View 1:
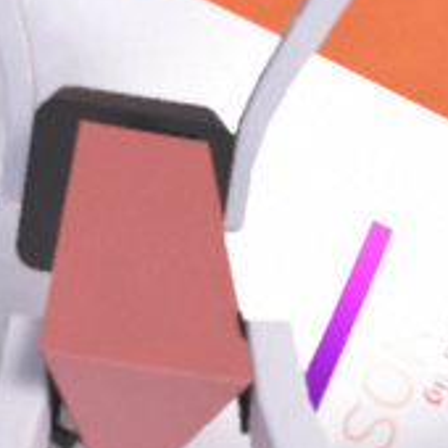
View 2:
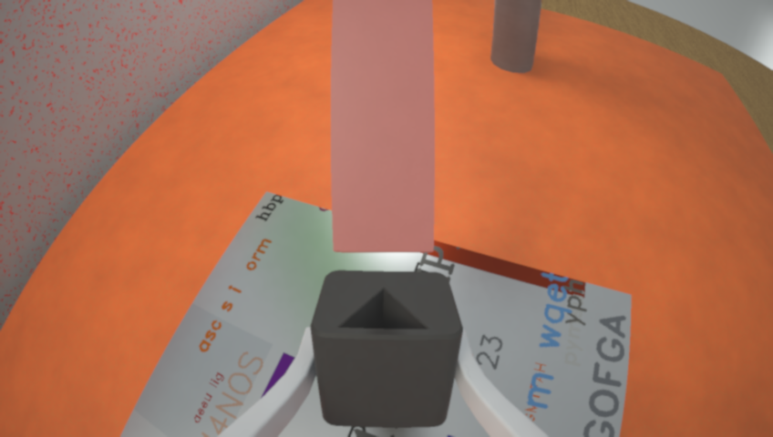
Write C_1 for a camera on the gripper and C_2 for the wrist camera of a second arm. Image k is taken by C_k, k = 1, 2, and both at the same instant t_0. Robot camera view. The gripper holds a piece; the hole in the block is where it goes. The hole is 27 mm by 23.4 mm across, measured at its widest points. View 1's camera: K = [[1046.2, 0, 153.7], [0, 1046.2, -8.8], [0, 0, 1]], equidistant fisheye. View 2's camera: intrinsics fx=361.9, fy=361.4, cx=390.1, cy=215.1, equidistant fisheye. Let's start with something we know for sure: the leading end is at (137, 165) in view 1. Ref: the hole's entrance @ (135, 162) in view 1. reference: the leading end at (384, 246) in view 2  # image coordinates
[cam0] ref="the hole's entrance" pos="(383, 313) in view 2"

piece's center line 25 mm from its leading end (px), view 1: (137, 210)
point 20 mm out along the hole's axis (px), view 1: (135, 175)
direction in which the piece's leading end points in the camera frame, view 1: [-0.01, -0.17, 0.98]
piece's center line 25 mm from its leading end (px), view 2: (383, 156)
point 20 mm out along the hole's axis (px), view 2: (384, 257)
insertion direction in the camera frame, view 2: [-0.03, 0.94, 0.34]
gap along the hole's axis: 25.1 mm
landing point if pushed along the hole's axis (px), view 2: (382, 318)
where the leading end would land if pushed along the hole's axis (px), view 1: (137, 150)
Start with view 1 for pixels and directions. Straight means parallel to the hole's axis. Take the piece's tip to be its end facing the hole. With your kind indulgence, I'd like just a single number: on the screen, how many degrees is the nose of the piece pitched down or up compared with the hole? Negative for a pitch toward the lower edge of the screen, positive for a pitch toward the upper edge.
+11°
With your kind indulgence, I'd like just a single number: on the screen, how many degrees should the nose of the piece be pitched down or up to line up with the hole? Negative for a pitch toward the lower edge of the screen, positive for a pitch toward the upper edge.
-11°
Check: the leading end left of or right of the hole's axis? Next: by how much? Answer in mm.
0.6 mm right
